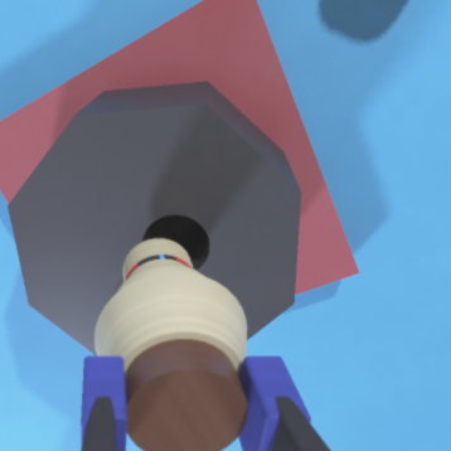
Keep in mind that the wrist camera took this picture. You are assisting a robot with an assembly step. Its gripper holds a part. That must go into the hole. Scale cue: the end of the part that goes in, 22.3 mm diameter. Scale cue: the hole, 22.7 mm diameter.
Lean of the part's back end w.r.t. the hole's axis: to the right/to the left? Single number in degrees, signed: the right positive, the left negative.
11

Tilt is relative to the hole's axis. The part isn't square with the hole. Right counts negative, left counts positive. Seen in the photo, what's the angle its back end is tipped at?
-11°

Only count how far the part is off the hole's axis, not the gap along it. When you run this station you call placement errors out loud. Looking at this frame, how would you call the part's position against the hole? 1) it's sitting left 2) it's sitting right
1

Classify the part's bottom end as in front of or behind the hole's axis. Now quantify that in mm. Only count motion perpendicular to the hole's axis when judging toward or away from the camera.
4.7 mm behind

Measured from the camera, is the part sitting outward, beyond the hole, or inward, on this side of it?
Outward
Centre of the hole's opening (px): (175, 246)
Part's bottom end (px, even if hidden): (156, 268)
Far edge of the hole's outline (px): (169, 275)
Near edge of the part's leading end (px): (162, 238)
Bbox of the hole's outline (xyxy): [141, 214, 209, 276]
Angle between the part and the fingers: 0 degrees
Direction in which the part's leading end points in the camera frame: [-0.01, -0.49, 0.87]
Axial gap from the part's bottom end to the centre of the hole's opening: 8.8 mm
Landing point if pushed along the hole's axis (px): (159, 256)
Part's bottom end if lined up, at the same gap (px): (173, 258)
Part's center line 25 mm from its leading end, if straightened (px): (147, 308)
